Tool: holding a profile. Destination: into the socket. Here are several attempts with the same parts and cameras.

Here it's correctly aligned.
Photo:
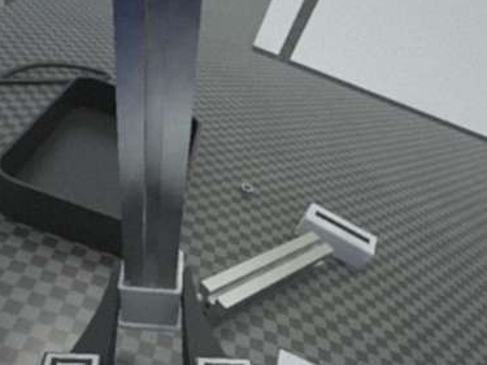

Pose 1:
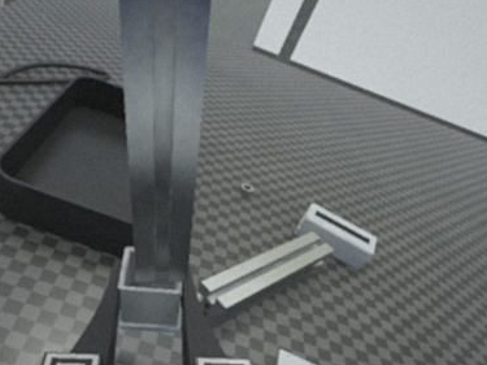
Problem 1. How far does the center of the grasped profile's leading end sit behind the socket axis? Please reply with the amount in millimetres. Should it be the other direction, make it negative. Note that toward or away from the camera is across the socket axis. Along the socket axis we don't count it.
2
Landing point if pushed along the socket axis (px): (161, 265)

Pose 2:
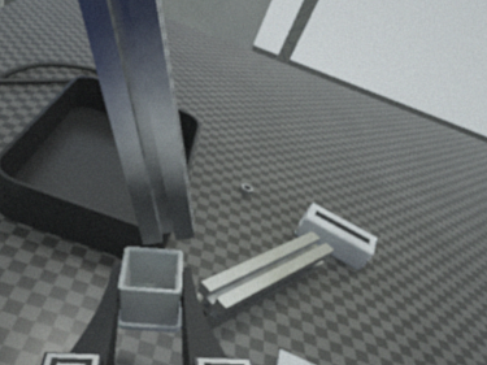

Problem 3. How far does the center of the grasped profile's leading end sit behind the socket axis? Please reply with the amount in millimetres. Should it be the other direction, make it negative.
12
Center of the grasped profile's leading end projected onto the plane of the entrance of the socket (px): (167, 248)

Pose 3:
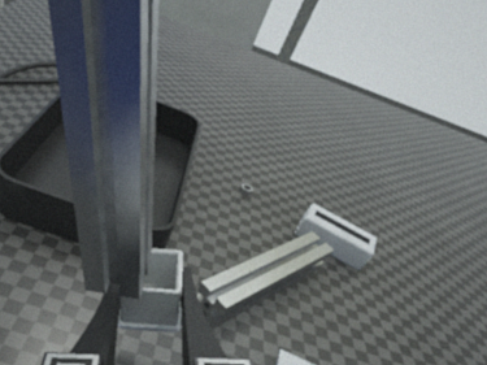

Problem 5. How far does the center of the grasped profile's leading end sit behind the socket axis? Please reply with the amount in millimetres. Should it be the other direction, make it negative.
-11
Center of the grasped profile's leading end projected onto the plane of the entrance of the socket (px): (120, 288)

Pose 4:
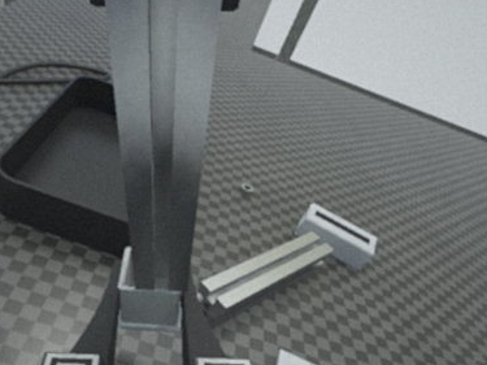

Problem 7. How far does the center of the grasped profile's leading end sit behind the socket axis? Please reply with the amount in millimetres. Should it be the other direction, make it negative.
-2
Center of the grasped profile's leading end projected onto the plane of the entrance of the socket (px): (162, 273)

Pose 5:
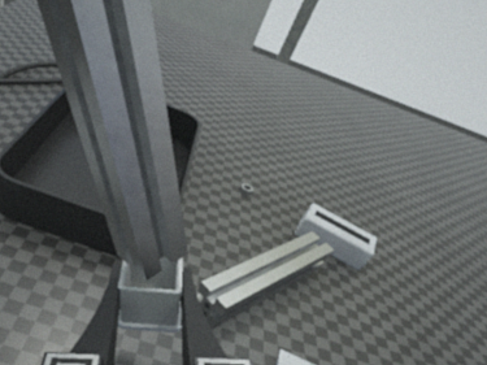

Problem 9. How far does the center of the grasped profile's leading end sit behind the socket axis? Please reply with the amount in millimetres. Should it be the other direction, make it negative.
0
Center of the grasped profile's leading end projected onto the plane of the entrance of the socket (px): (151, 268)

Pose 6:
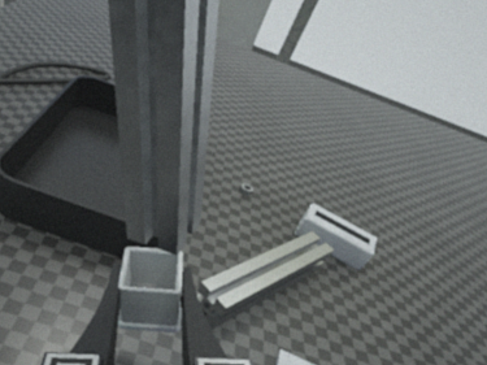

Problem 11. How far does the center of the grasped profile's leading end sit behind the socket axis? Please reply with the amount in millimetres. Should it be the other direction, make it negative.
0
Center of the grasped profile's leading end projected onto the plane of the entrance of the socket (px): (162, 269)

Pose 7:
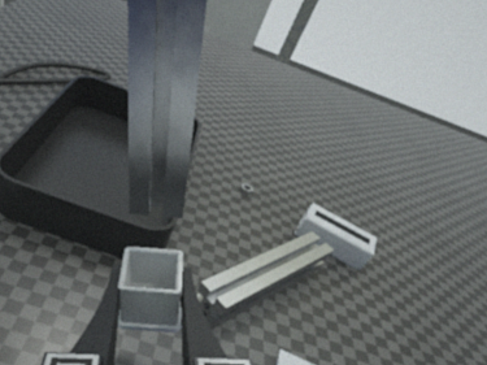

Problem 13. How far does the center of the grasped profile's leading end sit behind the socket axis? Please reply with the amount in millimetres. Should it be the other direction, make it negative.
15
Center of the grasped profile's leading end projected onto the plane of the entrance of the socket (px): (156, 244)
